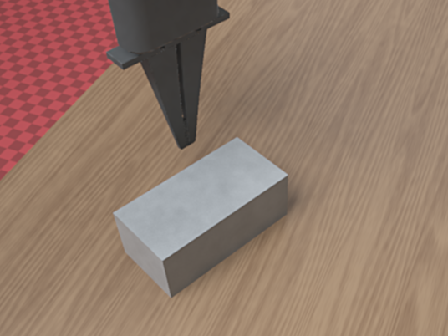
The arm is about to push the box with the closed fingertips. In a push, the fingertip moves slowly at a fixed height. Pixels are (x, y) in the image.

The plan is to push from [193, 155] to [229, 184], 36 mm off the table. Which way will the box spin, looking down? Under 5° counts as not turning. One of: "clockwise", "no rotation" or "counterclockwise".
clockwise

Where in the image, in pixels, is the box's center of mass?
[205, 213]

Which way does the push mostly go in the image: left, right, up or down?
right
